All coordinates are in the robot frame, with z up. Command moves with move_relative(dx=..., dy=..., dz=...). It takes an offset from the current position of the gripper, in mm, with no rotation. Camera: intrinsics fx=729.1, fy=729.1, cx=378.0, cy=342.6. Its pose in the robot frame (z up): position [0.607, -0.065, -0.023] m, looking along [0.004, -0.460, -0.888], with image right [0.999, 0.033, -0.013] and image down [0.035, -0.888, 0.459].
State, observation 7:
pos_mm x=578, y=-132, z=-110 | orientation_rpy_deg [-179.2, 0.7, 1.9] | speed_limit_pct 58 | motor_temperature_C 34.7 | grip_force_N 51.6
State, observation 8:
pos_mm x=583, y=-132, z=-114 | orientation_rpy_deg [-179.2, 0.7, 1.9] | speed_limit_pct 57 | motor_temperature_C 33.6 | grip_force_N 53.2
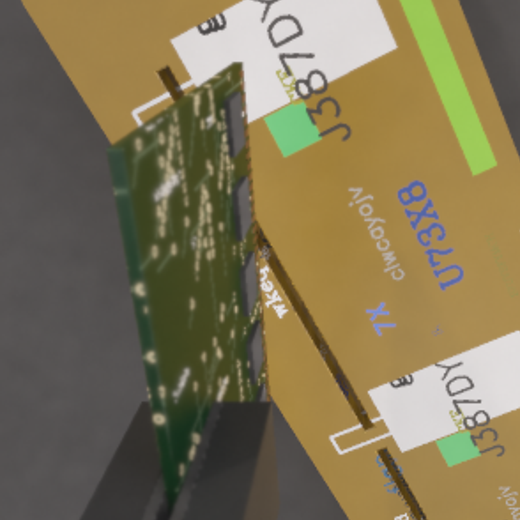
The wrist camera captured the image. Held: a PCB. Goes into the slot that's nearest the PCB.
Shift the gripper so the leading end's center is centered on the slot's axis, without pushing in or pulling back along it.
move_relative(dx=0, dy=0, dz=0)
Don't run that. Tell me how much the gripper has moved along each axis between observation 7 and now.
x=5, y=0, z=-4
